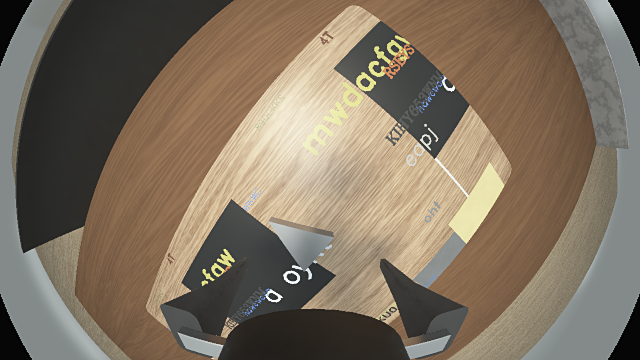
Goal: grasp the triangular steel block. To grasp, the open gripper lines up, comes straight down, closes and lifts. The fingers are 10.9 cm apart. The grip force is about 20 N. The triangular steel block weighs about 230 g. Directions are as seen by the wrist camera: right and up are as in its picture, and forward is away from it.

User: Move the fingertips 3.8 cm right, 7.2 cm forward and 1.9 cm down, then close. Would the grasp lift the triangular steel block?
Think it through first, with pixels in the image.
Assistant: Open fingertips: (301, 255) and (393, 253)
Their height above the table: 0.9 cm
Way in: a finger hits the triangular steel block at (301, 260).
Answer: No

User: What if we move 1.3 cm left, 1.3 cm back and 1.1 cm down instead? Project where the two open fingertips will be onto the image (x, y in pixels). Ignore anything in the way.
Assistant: (230, 277) and (367, 282)

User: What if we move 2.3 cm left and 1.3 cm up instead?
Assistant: (222, 244) and (353, 249)

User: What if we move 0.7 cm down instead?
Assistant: (249, 269) and (379, 270)

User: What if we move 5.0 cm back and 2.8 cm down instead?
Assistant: (231, 323) and (394, 325)
